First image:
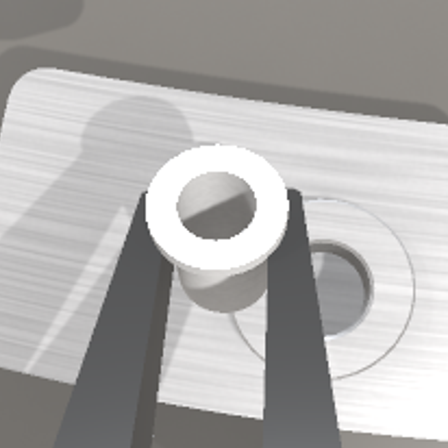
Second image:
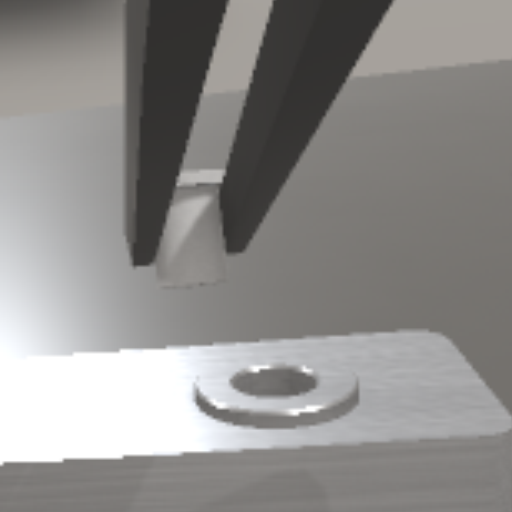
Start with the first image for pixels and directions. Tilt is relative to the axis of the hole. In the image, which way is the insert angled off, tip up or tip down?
Tip down
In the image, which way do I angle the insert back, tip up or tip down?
Tip up
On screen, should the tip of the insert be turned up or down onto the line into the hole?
up
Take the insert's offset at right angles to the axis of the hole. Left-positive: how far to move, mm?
-11.6 mm
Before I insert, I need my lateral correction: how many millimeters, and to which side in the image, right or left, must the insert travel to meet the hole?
11.6 mm, right
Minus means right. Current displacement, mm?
11.6 mm
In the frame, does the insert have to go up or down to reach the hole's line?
It has to go down in the frame.
